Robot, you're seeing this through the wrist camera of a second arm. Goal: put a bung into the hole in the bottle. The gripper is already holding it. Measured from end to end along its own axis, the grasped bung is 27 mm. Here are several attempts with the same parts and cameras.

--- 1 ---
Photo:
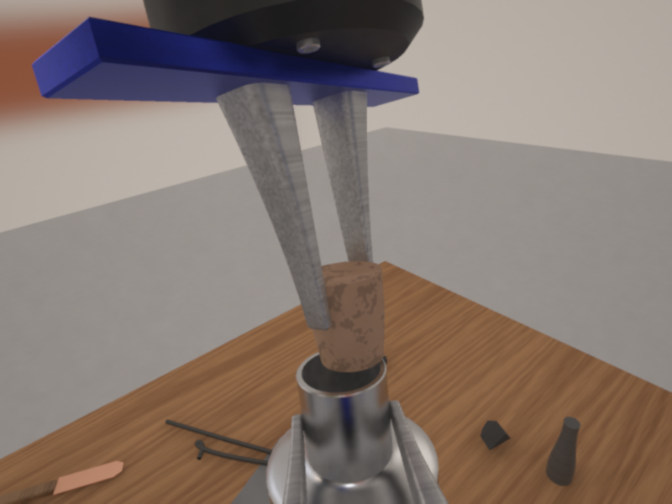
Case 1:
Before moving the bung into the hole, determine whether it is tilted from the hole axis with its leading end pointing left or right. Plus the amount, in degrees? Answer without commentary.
right, 1 degree

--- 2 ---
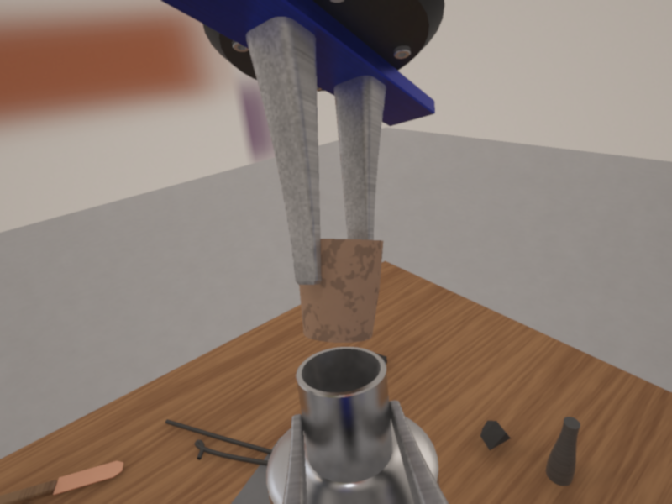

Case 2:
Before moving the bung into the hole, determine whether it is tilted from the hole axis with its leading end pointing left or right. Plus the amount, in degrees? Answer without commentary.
left, 8 degrees

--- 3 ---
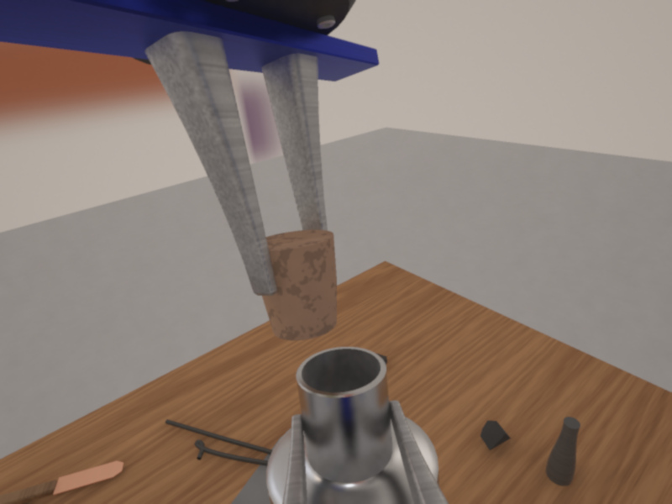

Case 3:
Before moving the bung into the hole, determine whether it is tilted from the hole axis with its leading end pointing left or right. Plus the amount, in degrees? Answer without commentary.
right, 1 degree

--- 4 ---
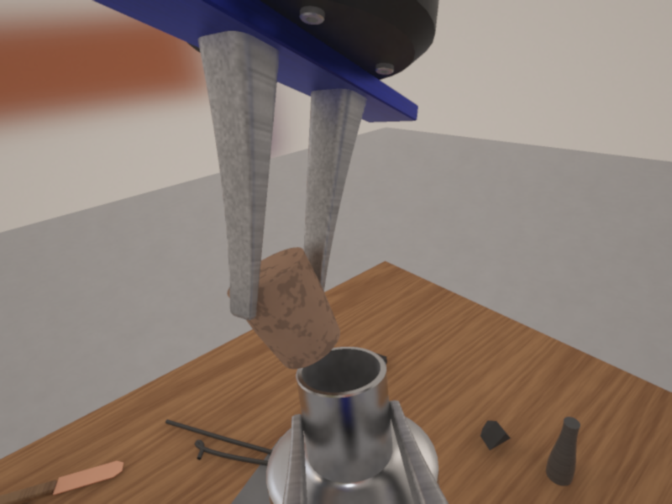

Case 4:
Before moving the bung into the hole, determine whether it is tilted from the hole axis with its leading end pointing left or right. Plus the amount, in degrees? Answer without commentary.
right, 21 degrees

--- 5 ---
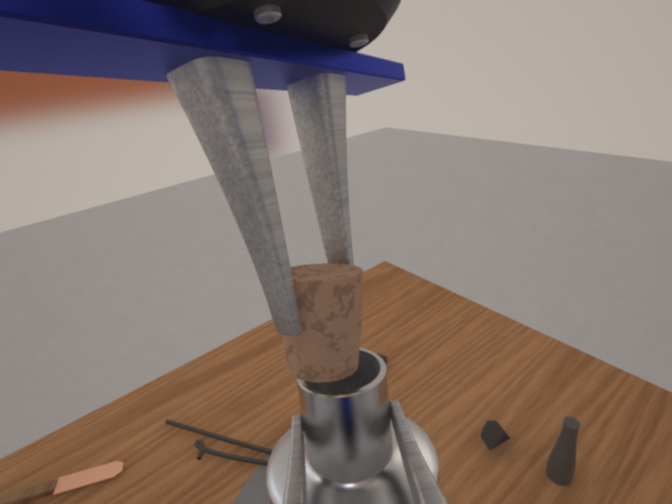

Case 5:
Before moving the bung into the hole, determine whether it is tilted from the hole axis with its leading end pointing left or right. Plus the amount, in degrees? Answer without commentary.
left, 4 degrees

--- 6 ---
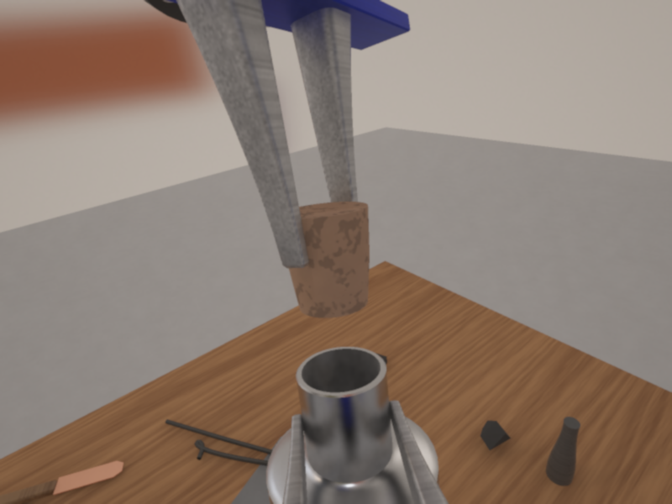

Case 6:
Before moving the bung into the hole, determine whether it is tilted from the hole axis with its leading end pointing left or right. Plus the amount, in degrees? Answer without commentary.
0 degrees

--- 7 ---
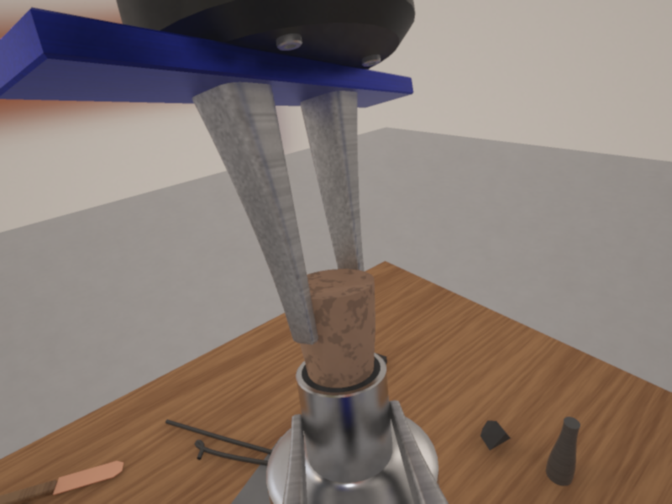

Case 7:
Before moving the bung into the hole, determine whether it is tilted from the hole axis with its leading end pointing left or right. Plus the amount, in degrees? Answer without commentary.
0 degrees
